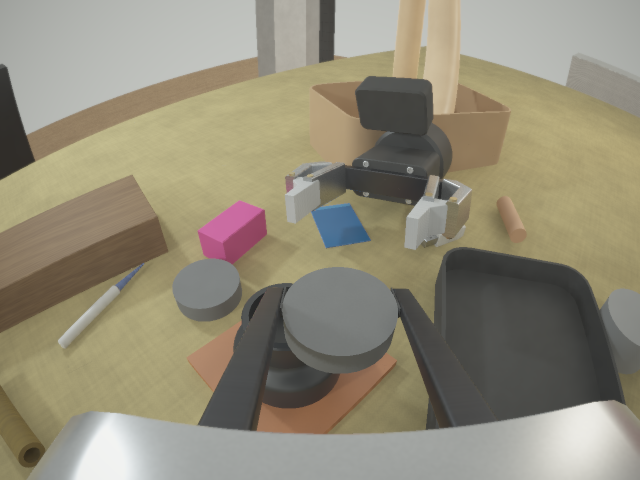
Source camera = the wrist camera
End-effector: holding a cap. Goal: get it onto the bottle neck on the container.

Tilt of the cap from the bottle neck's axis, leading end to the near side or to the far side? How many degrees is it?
0°
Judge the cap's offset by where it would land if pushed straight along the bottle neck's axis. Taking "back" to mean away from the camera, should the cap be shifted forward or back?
back
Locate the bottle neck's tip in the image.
[284, 313]
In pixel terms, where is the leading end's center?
[338, 326]
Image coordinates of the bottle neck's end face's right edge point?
[326, 312]
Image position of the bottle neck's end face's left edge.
[242, 313]
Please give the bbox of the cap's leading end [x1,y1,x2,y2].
[284, 287, 392, 373]
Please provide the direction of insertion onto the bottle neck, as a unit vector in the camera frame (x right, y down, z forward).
[-0.01, 0.77, 0.64]
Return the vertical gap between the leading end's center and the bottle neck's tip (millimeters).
8 mm
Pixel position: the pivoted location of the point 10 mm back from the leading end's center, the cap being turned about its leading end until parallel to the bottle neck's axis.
[340, 311]
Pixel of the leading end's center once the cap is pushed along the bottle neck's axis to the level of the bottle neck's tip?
[338, 337]
